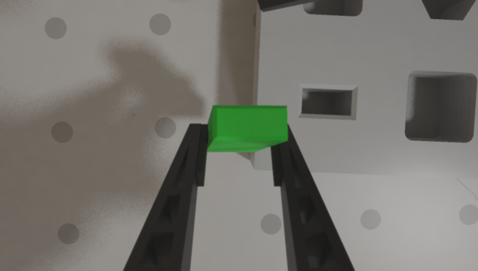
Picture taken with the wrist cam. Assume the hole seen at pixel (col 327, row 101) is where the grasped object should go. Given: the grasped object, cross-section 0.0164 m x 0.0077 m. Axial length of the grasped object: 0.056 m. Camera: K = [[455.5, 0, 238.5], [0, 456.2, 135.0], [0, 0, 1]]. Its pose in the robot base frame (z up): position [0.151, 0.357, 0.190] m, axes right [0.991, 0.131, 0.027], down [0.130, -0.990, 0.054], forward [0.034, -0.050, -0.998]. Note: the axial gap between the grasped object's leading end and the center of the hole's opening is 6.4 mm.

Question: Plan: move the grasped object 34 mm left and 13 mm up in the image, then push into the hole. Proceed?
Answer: No. That move goes the wrong way. Swing the grasped object's rear end 4.2° left and 7.8° down in the image, pivoting on its tip. Turn it 2.5° clockwise, as seen from its rear end. Move the grasped object 34 mm right and 13 mm up in the image. Then push it straight in.
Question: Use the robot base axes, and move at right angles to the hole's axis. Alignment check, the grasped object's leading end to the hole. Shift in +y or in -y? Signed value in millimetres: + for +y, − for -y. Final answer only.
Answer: 18
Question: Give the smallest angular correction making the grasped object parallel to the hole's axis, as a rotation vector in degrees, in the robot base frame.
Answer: [8, -3, 0]
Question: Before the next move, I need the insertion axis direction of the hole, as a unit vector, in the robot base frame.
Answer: [0.00, 0.00, -1.00]
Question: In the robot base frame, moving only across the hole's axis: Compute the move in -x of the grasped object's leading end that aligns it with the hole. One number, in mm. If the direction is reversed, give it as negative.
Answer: -32
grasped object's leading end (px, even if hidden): (230, 140)
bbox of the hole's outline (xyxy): [302, 87, 353, 115]
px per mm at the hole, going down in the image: 2.9
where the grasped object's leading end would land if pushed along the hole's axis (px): (229, 139)
